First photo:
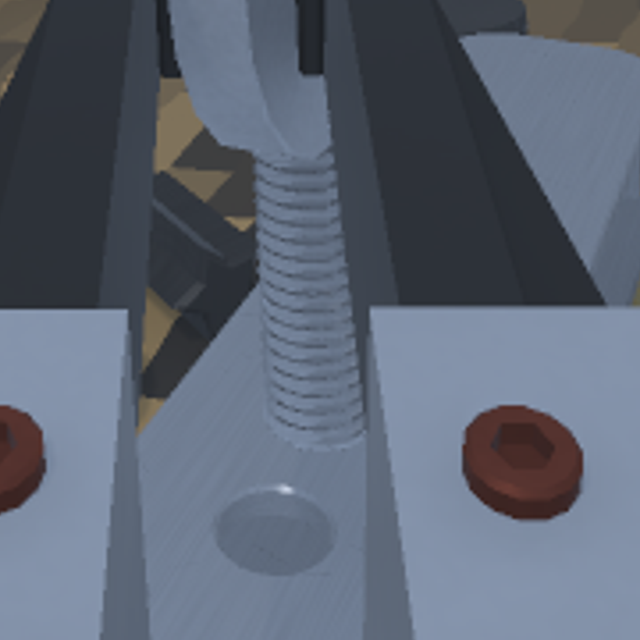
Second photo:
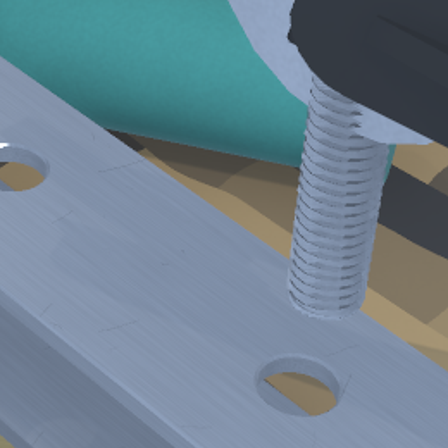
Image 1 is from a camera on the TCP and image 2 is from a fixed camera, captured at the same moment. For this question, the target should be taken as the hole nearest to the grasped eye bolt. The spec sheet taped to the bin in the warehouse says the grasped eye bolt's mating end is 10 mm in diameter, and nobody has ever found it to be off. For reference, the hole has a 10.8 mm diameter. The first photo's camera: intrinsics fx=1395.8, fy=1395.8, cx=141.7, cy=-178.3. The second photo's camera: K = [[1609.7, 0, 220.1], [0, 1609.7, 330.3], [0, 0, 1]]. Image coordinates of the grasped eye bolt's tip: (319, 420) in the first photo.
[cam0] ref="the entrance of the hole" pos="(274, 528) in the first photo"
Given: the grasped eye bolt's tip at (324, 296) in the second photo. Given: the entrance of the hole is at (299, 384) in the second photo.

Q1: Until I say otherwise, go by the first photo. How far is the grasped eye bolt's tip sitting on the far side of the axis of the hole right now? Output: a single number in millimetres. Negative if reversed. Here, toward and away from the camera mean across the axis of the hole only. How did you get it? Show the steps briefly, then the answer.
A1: The first photo: tip at (319, 420), hole at (274, 528)
The second photo: tip at (324, 296), hole at (299, 384)
Let g be the gap along the axis, d the offset away from the first photo's camera, and s the offset to the right in the first photo
s ≈ 4.2 mm
In the first photo it looks 8.9 mm out along the axis: 0.76 g + 0.65 d - 0.01 s = 8.9
In the second photo it looks 0.9 mm across the axis (right is positive): -0.98 d + 0.21 s = 0.9
Solving: g = 11.8 mm, d = 0.0 mm
Answer: 0.0
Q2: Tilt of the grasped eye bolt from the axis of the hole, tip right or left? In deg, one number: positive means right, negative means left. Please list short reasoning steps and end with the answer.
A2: Tip at (319, 420)
30 mm back along its center line: (307, 108)
If it were straight, that would be at (318, 115)
The difference has a component of 10.0 px left
At about 11.7 px/mm, that's 10.0 / 11.7 = 0.9 mm
Its back end leans asin(0.9 / 30) = 2° that way, so its tip points right
Answer: 2
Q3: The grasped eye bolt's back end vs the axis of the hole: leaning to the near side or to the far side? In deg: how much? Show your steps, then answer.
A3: If it were straight, the grasped eye bolt would be seen about 53° from end-on
It's seen about 56° from end-on
Its back end leans 56 - 53 = 3° to the far side, so its tip points to the near side
Answer: Far side, 3 degrees
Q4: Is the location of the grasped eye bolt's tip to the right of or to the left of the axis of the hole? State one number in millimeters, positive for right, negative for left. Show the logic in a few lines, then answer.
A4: Tip at (319, 420), hole at (274, 528)
Gap along the axis ≈ 11.7 mm
Pushed straight in, it lands at (320, 530)
Its miss has a component of 45.7 px right
Scale that way ≈ 10.85 px/mm
Offset = 45.7 / 10.85 = 4.2 mm
Answer: 4.2
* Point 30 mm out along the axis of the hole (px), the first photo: (270, 237)
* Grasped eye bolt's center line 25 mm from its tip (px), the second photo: (348, 132)
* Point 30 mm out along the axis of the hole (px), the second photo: (338, 198)
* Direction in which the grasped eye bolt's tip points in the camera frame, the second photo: [-0.06, 0.73, 0.68]
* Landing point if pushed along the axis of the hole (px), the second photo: (310, 364)
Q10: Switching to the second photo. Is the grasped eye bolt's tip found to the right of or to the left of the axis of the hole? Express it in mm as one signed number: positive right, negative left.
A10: 0.9
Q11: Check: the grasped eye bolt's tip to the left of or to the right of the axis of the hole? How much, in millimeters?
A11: Right, 0.9 mm
